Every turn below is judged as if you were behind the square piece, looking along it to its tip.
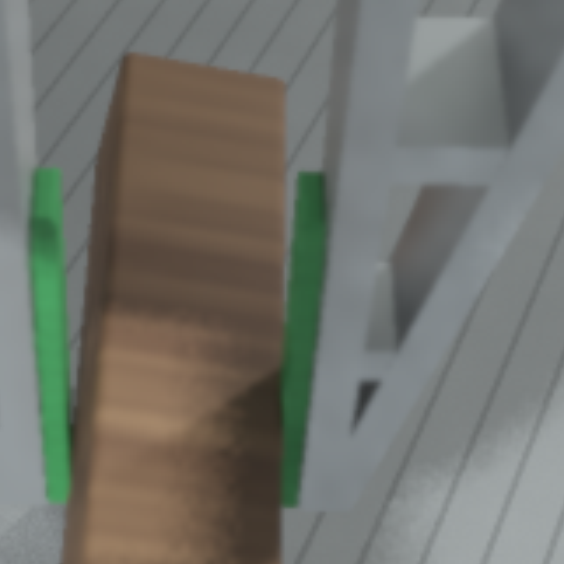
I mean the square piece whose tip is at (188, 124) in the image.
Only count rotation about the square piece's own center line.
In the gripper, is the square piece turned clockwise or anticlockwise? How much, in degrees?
clockwise, 11°
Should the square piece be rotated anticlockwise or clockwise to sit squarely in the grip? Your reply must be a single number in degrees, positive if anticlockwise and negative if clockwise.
11
